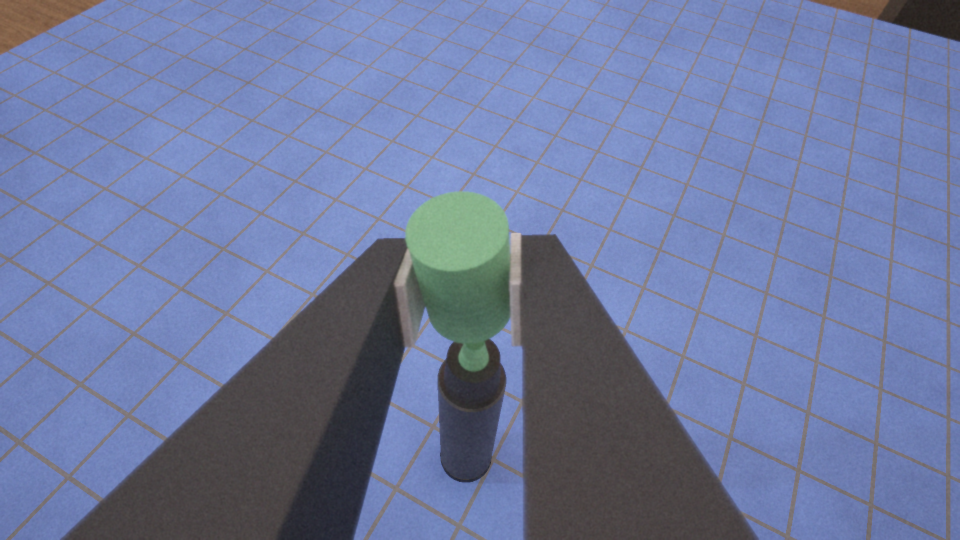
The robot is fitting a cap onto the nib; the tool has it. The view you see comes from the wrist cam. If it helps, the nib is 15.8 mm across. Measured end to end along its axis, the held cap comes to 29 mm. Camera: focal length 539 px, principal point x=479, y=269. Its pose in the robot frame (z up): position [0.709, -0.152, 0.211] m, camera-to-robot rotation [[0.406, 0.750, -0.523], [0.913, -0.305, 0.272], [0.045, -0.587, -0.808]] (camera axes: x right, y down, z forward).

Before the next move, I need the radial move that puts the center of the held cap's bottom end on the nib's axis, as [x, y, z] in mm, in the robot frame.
[5.0, -0.6, 0.0]

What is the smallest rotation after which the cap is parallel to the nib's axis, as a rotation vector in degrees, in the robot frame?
[-6, 3, 0]

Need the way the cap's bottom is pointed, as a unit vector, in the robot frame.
[0.05, 0.11, -0.99]

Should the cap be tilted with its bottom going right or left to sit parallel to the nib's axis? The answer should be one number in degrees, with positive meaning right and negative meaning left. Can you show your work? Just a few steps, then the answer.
Bottom at x=470, y=306
20 mm back along its center line: x=461, y=255
If it were straight, that would be at x=473, y=255
The difference has a component of 11.6 px left
At about 4.76 px/mm, that's 11.6 / 4.76 = 2.4 mm
Its top leans asin(2.4 / 20) = 7° that way, so its bottom points right
Final answer: -7

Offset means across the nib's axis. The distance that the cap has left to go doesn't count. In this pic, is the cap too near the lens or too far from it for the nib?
Too far

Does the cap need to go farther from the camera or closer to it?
Closer to the camera, by 4.7 mm.

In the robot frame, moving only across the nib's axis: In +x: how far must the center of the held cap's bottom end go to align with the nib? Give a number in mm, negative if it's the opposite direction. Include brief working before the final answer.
Move right ≈ 1.7 mm, along [0.45, 0.89, 0.00]
Move away from the camera ≈ -4.7 mm, along [-0.89, 0.45, 0.00]
x: 1.7 × 0.45 + -4.7 × -0.89 = 4.9 mm
Final answer: 4.9
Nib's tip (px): x=474, y=342
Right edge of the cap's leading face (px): x=512, y=306
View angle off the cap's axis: 33°
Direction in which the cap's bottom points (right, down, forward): [0.08, 0.59, 0.81]
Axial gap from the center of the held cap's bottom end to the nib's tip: 9.1 mm
